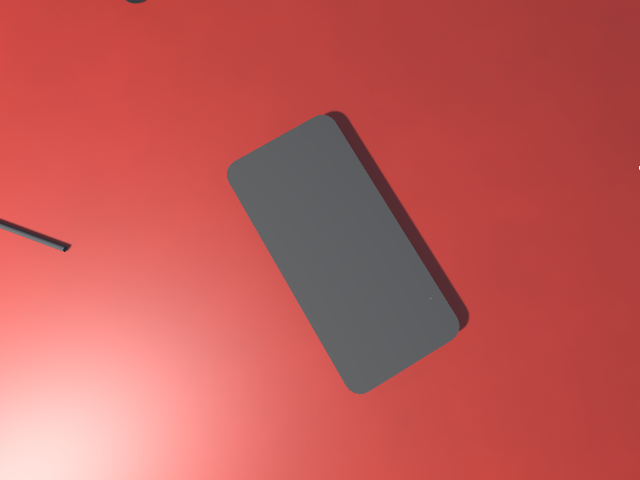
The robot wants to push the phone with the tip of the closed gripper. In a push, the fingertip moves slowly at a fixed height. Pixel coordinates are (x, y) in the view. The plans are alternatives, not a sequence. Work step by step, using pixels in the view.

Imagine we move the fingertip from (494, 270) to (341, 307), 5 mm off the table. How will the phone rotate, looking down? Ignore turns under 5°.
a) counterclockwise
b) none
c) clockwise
Center of mass: (339, 248)
Looking along the push, its line passes 33 mm left of the center of mass.
Pushing on the left turns it clockwise.
Answer: c

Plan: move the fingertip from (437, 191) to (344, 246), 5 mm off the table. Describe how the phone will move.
Center of mass: (339, 248)
The line of the push goes through the center of mass.
That leaves almost no lever to turn it.
Answer: It slides along with almost no turn.

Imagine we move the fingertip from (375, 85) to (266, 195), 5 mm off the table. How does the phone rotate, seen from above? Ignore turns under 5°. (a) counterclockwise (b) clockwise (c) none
Center of mass: (339, 248)
Looking along the push, its line passes 53 mm right of the center of mass.
Pushing on the right turns it counterclockwise.
Answer: a

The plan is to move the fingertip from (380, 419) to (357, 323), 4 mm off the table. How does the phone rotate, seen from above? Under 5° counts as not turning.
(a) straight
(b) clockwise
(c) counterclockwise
Center of mass: (339, 248)
The line of the push goes through the center of mass.
That leaves almost no lever to turn it.
Answer: a

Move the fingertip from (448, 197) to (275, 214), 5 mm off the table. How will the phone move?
Center of mass: (339, 248)
Looking along the push, its line passes 24 mm right of the center of mass.
Pushing on the right turns it counterclockwise.
Answer: It slides, and turns counterclockwise by about 40° (seen from above).

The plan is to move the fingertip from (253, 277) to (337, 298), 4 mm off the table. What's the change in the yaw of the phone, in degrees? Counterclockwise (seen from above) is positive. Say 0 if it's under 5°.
Center of mass: (339, 248)
Looking along the push, its line passes 28 mm right of the center of mass.
Pushing on the right turns it counterclockwise.
Answer: 20
